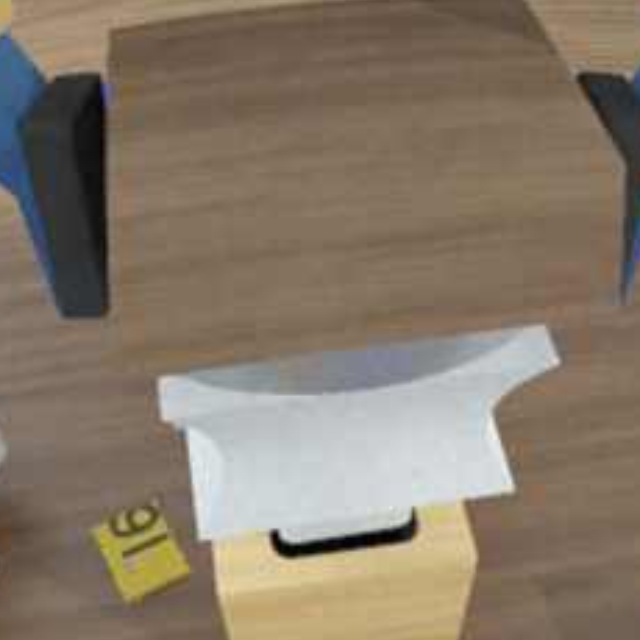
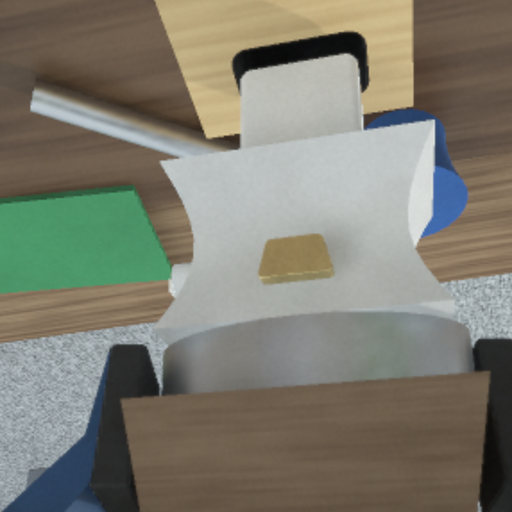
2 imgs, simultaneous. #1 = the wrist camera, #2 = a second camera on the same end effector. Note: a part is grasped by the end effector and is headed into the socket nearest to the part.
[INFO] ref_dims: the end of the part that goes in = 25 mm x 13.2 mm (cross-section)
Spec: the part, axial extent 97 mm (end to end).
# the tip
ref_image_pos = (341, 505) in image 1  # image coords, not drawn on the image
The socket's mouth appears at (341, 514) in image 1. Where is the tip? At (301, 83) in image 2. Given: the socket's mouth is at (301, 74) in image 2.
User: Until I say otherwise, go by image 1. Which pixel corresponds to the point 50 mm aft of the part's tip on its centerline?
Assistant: (342, 345)
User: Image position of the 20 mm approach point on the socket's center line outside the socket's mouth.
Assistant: (341, 451)
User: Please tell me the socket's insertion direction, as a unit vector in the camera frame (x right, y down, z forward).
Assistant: [0.00, 0.55, 0.84]
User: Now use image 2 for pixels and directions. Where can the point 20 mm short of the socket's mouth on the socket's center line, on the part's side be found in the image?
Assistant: (303, 142)
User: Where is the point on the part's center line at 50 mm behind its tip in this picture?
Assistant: (309, 291)
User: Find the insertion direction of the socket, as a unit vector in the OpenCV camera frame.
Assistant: [0.00, -0.90, 0.43]
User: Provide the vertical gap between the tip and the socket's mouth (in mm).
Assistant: 3 mm
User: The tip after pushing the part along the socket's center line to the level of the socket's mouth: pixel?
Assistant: (301, 73)
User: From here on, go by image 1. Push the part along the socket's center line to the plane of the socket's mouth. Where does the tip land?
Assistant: (341, 514)
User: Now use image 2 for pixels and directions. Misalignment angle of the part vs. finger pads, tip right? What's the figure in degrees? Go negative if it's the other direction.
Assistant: 0
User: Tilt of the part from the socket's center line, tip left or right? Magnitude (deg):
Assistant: 0°
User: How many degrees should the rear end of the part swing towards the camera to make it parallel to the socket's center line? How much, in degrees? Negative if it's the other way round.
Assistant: 7
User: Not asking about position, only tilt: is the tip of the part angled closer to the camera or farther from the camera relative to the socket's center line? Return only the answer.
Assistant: closer
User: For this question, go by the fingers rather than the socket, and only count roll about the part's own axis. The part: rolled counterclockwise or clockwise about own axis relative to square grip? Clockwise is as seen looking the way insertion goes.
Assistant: counterclockwise
